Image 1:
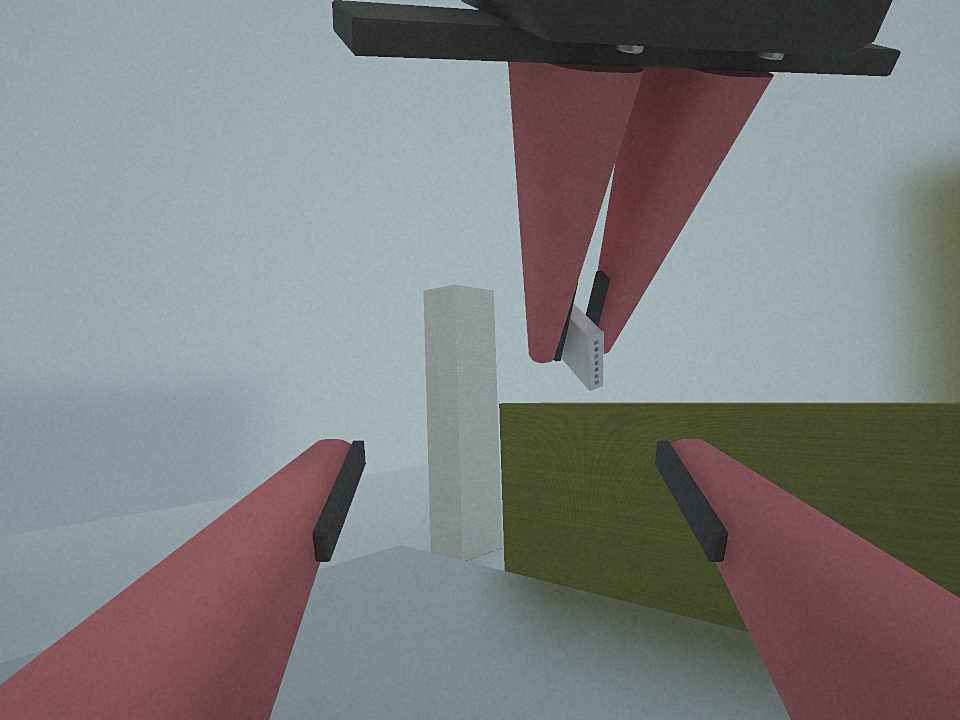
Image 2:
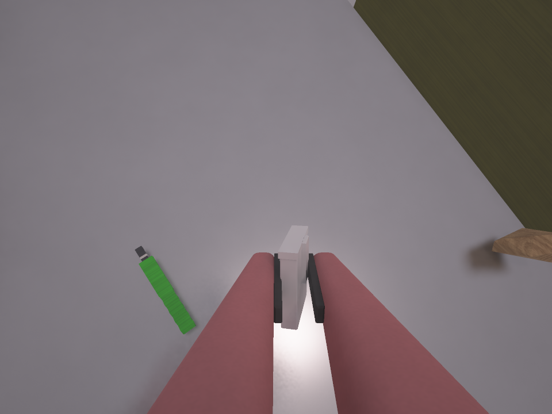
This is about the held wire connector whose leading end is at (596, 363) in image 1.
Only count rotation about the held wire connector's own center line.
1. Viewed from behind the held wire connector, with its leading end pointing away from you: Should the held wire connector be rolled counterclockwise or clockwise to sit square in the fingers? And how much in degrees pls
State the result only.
13° counterclockwise
